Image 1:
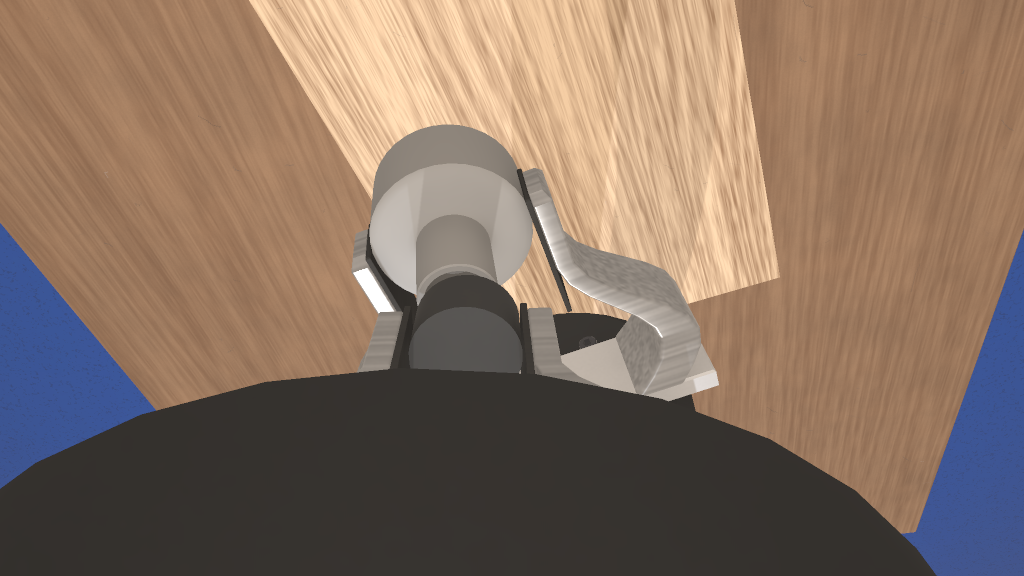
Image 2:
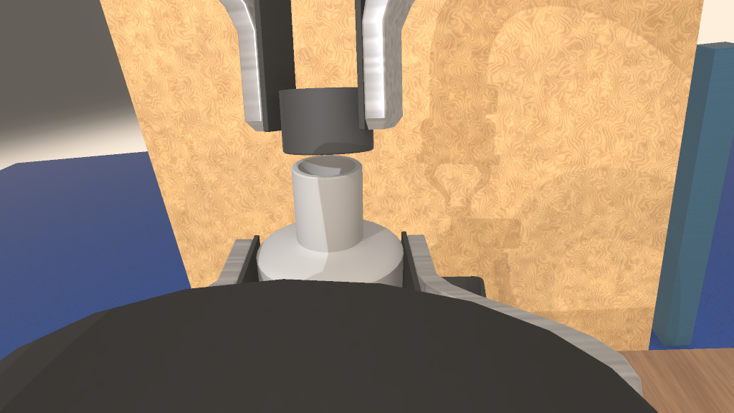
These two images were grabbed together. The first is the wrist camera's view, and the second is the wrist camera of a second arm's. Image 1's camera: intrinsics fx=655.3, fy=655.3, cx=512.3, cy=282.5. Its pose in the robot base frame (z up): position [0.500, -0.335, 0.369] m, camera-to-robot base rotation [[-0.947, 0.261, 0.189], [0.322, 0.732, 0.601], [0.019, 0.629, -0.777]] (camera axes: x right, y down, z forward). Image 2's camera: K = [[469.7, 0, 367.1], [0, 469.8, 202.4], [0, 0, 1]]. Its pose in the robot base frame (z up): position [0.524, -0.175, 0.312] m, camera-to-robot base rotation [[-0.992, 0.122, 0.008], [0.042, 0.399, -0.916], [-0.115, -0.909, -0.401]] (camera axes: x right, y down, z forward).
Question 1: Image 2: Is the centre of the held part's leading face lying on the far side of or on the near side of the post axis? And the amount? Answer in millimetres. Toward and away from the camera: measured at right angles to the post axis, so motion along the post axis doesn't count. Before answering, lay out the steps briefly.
Image 2: leading end at x=328, y=150, post at x=327, y=165
Image 1: leading end at x=467, y=320, post at x=458, y=298
Let g be the gap along the axis, d the offset away from image 2's camera, and s the offset to the right in image 2
s ≈ 0.5 mm
In image 2 it looks 2.9 mm out along the axis: 0.94 g + 0.33 d = 2.9
In image 1 it looks 4.0 mm out along the axis: 0.62 g - 0.73 d - 0.27 s = 4.0
Solving: g = 3.9 mm, d = -2.3 mm
Answer: 2.3 mm to the near side
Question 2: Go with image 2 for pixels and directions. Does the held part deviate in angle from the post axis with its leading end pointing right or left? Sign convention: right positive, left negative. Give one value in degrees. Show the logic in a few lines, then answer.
Leading end at x=328, y=150
10 mm back along its center line: x=326, y=98
If it were straight, that would be at x=326, y=99
The difference has a component of 0.2 px left
At about 5.25 px/mm, that's 0.2 / 5.25 = 0.0 mm
Its back end leans asin(0.0 / 10) = 0° that way
Answer: 0
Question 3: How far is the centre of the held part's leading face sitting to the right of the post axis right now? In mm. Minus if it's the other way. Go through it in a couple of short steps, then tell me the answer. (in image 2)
Leading end at x=328, y=150, post at x=327, y=165
Gap along the axis ≈ 3.9 mm
Pushed straight on, it lands at x=329, y=169
Its miss has a component of 2.4 px right
Scale that way ≈ 4.94 px/mm
Offset = 2.4 / 4.94 = 0.5 mm
Answer: +0.5
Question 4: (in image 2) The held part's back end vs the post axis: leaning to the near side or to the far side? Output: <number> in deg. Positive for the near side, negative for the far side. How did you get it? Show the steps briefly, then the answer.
Leading end at x=328, y=150
10 mm back along its center line: x=326, y=98
If it were straight, that would be at x=326, y=99
The difference has a component of 2.3 px to the far side
At about 1.07 px/mm, that's 2.3 / 1.07 = 2.1 mm
Its back end leans asin(2.1 / 10) = 12° that way, so its leading end points to the near side
Answer: -12
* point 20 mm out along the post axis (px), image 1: x=466, y=380
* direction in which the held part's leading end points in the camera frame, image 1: [-0.04, -0.43, 0.90]
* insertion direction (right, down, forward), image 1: [-0.12, -0.60, 0.79]
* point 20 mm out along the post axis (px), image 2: x=322, y=64
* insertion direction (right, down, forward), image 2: [0.01, 0.91, 0.41]
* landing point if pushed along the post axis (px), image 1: x=466, y=306
